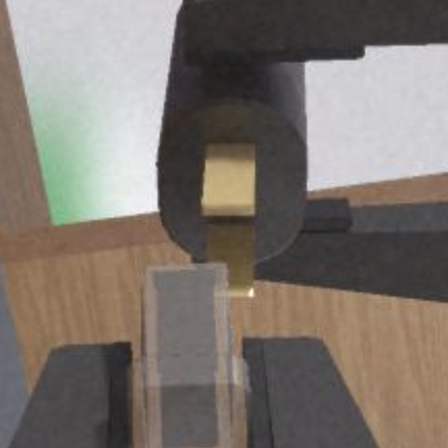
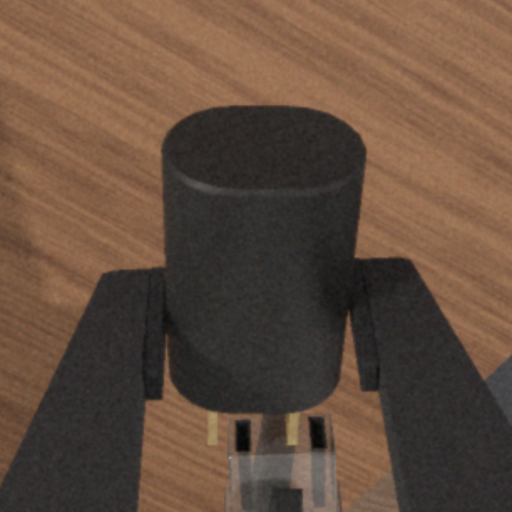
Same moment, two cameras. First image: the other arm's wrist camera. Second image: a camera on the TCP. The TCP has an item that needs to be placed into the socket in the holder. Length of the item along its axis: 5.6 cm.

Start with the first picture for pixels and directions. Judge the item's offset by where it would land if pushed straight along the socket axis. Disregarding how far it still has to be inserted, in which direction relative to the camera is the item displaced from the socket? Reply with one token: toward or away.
toward
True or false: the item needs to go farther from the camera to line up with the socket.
True
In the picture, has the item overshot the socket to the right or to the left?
It has overshot to the right.
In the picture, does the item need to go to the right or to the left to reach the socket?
It needs to go to the left.
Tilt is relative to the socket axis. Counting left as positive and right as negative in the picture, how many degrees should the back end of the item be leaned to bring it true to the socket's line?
4°
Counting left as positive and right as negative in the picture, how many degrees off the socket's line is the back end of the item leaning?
-4°
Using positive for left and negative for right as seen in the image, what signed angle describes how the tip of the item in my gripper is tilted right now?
4°
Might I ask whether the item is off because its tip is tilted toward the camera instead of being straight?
Yes
